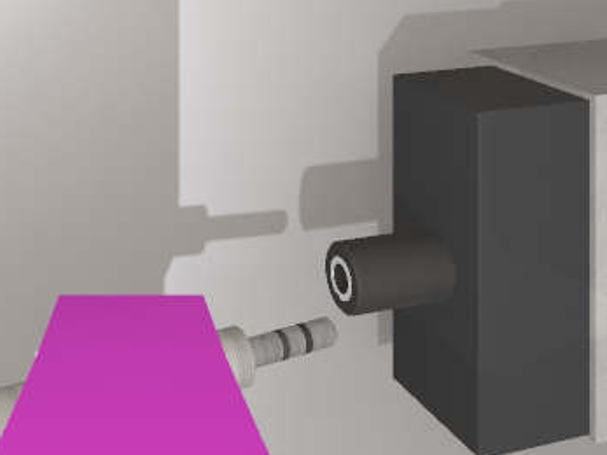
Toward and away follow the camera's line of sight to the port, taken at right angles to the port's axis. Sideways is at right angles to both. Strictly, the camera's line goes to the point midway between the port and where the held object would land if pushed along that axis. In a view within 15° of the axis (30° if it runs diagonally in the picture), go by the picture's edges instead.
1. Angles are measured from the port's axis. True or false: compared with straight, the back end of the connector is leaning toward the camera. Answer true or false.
true
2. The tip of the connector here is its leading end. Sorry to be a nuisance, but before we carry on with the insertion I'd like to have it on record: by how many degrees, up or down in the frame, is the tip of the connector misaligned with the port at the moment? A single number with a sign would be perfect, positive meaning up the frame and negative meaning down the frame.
+4°
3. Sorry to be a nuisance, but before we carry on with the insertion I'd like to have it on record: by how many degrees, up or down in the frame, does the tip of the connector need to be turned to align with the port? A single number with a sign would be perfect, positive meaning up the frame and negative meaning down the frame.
-4°
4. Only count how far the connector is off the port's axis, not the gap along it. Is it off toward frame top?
No
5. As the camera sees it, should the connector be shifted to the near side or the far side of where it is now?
the far side
